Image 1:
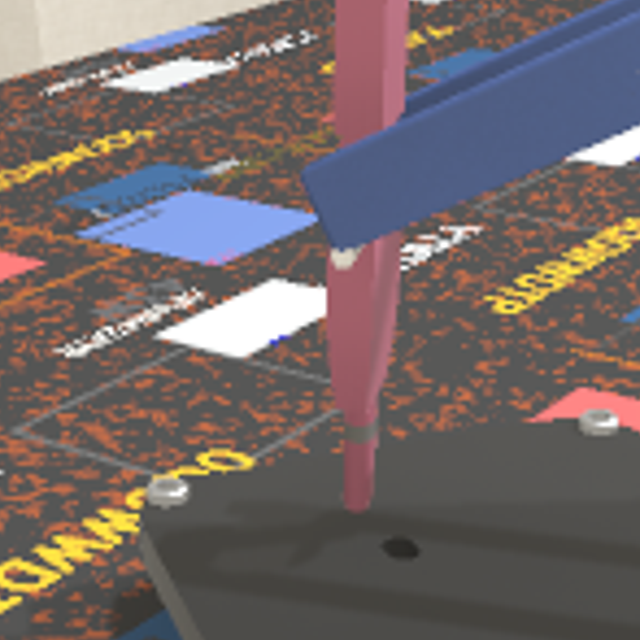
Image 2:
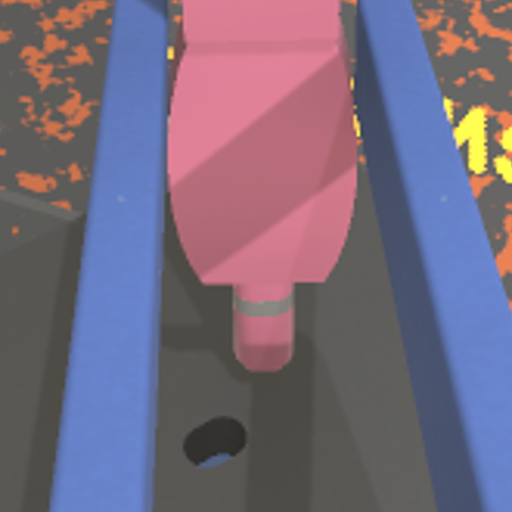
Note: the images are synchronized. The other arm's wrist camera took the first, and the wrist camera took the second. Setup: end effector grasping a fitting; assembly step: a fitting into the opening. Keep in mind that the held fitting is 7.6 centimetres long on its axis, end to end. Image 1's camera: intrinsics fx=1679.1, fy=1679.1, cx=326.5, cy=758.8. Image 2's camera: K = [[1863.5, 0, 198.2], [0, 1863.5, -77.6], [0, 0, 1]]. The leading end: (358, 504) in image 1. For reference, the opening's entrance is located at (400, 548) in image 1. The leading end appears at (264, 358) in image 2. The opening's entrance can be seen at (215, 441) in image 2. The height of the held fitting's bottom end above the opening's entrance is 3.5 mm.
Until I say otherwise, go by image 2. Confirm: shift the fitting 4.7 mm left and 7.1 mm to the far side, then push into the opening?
No. That move goes the wrong way. Tilt the fitting's top 3 deg to the far side, pivoting on its leading end. Twist it 33 deg counterclockwise, as seen from its top. Shift the fitting 4.7 mm left and 7.1 mm to the near side. Then slide it straight in.
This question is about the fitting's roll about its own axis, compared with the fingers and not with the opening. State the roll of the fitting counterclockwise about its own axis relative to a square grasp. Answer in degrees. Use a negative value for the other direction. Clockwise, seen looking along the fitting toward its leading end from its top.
0
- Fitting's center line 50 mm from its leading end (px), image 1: (369, 125)
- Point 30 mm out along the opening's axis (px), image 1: (400, 331)
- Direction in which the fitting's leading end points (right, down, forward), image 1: [-0.02, 0.80, 0.59]
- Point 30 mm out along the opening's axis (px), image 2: (214, 248)
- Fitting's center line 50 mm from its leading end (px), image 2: (260, 16)
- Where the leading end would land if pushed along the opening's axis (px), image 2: (263, 379)
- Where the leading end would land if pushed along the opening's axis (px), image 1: (358, 527)
